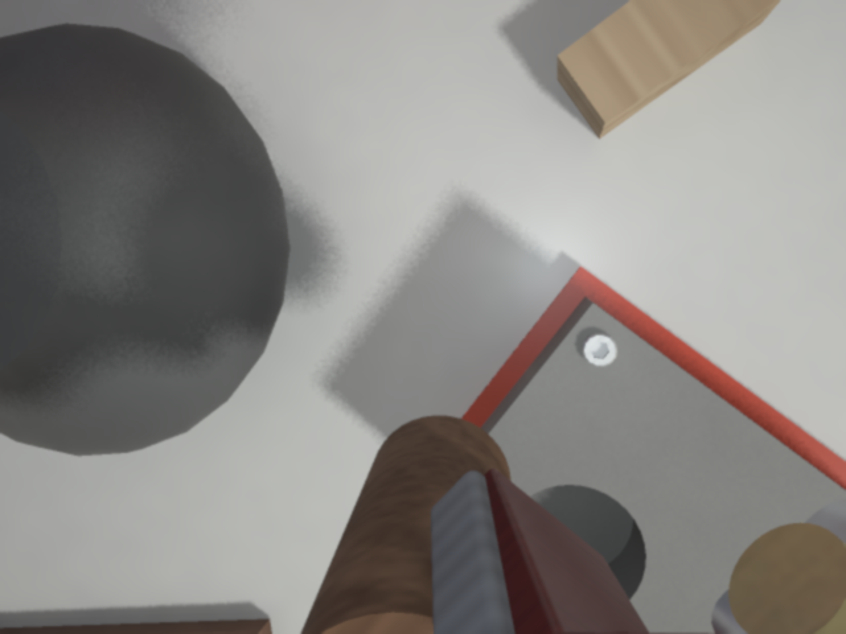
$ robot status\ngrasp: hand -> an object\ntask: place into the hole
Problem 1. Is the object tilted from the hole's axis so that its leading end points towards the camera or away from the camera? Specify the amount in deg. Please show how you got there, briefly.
Leading end at (440, 482)
30 mm back along its center line: (422, 604)
If it were straight, that would be at (390, 577)
The difference has a component of 20.6 px away from the camera
At about 9.37 px/mm, that's 20.6 / 9.37 = 2.2 mm
Its tail end leans asin(2.2 / 30) = 4° that way, so its leading end points towards the camera
So: Towards, 4°
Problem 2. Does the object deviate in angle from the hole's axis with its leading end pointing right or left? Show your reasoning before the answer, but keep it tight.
Leading end at (440, 482)
30 mm back along its center line: (422, 604)
If it were straight, that would be at (390, 577)
The difference has a component of 35.2 px right
At about 9.79 px/mm, that's 35.2 / 9.79 = 3.6 mm
Its tail end leans asin(3.6 / 30) = 7° that way, so its leading end points left
So: Left
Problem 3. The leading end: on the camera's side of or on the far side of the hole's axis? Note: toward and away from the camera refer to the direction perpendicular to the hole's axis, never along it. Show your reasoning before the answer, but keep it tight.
Leading end at (440, 482), hole at (572, 553)
Gap along the axis ≈ 19.4 mm
Pushed straight in, it lands at (459, 447)
Its miss has a component of 80.6 px towards the camera
Scale that way ≈ 5.58 px/mm
Offset = 80.6 / 5.58 = 14.4 mm
So: Camera's side
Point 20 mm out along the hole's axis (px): (577, 613)
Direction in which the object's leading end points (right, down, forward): [0.09, -0.16, 0.98]
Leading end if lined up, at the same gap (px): (576, 611)
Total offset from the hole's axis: 26.4 mm
